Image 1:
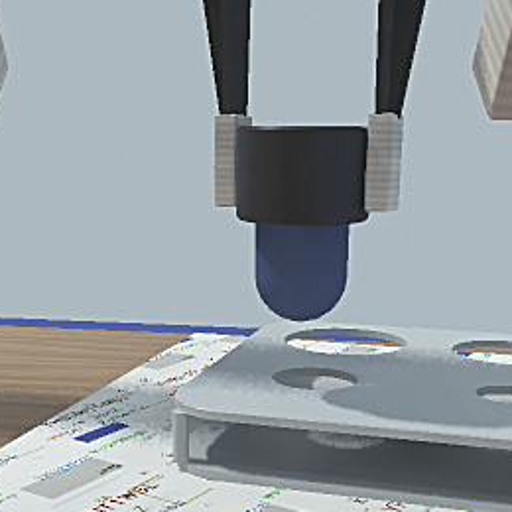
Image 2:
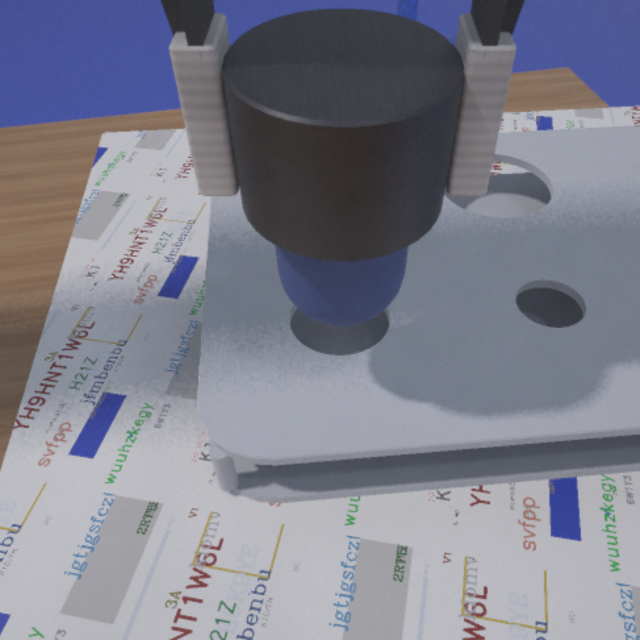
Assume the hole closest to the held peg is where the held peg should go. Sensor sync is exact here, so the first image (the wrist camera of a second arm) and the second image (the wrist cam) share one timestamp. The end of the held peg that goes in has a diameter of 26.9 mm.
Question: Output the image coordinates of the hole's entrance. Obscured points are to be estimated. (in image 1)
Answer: (315, 378)

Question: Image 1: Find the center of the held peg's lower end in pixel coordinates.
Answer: (300, 319)

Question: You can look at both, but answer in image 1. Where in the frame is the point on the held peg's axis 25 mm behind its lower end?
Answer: (301, 234)

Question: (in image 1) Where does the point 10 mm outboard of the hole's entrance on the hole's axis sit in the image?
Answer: (316, 348)

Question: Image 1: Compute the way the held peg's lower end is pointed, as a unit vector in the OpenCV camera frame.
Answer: [0.00, 0.96, 0.29]

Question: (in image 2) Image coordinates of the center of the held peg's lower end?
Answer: (341, 306)

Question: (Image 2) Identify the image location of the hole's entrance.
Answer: (339, 317)

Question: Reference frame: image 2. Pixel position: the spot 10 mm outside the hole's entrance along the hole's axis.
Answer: (339, 290)

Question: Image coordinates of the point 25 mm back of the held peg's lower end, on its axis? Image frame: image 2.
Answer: (342, 216)

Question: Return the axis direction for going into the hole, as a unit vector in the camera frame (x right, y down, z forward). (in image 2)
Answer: [0.00, 0.64, 0.77]

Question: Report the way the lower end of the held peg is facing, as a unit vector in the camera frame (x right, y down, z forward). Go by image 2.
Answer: [-0.01, 0.61, 0.79]

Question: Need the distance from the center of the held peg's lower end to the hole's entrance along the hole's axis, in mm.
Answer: 22.8

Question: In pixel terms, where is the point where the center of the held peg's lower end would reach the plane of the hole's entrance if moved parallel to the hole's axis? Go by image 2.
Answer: (341, 371)

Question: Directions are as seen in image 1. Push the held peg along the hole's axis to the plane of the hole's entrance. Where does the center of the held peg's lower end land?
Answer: (297, 393)

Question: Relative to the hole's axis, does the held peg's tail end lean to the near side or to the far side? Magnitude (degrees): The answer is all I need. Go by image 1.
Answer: 2° to the near side

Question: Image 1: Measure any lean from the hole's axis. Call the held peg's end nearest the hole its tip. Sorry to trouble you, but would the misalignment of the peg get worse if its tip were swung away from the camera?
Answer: Yes

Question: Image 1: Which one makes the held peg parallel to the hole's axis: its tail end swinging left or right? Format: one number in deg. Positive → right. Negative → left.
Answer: 0

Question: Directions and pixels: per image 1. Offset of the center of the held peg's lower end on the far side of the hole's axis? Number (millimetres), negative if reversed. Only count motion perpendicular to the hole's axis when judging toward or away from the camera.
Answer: -18.8

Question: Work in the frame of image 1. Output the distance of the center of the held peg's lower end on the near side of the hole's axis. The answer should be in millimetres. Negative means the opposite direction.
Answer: 18.8

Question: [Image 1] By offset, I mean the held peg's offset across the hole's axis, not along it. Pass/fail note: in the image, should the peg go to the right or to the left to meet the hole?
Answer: To the right

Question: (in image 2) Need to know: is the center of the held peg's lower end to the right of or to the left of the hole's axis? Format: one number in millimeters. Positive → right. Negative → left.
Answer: 0.4

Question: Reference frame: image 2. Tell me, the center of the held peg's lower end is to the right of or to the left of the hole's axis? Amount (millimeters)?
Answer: 0.4 mm right
